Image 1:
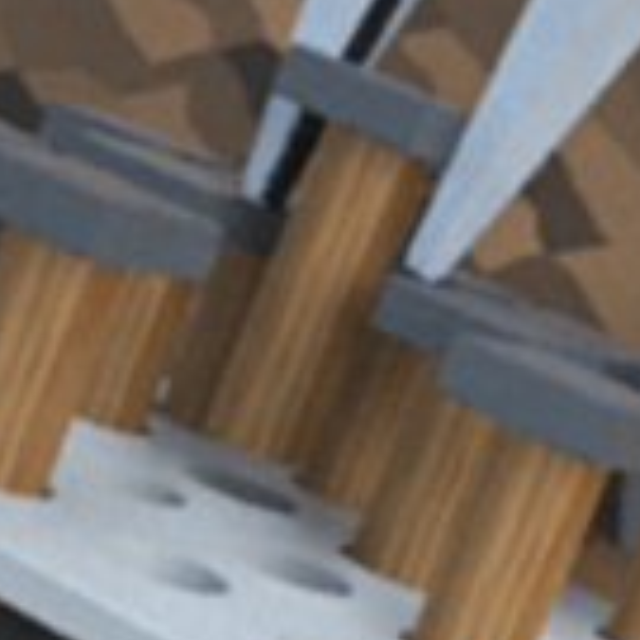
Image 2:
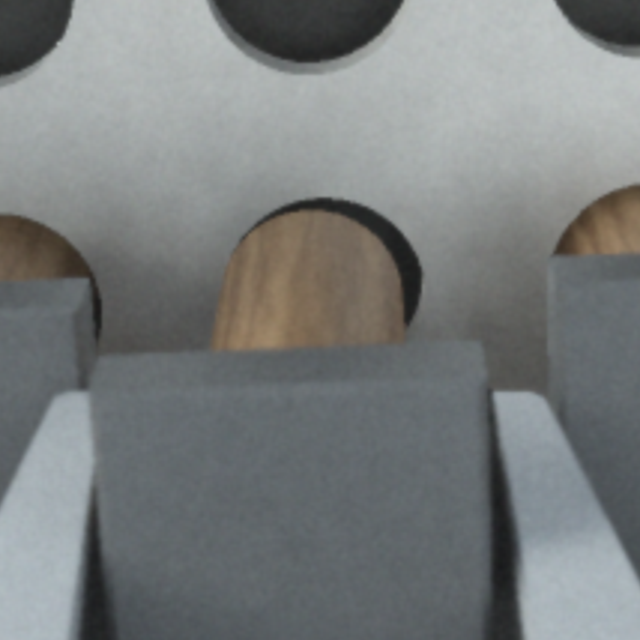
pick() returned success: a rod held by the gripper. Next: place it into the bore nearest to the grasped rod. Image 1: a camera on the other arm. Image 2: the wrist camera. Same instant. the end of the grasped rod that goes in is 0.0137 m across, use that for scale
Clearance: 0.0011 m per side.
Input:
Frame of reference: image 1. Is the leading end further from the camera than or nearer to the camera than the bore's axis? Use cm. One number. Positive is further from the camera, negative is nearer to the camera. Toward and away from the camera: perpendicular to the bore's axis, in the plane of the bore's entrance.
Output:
-0.20
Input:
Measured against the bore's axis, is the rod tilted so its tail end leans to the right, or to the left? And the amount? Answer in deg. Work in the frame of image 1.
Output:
0.9° right
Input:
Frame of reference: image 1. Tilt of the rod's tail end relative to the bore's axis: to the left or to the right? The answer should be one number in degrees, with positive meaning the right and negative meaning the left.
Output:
0.9
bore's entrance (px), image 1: [241, 489]
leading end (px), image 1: [256, 446]
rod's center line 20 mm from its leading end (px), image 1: [315, 301]
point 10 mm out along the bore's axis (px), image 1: [269, 417]
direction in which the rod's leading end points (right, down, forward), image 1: [-0.39, 0.91, 0.15]
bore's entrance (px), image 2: [323, 296]
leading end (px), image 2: [311, 298]
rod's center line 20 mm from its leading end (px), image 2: [306, 389]
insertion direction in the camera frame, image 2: [0.01, -0.36, 0.93]
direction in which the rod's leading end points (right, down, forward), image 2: [0.03, -0.37, 0.93]
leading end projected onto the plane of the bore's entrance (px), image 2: [311, 275]
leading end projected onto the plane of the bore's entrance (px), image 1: [239, 491]
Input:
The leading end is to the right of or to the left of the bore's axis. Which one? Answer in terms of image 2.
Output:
left
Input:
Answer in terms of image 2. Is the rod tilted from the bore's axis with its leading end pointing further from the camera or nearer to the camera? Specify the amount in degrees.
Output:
0.4° nearer
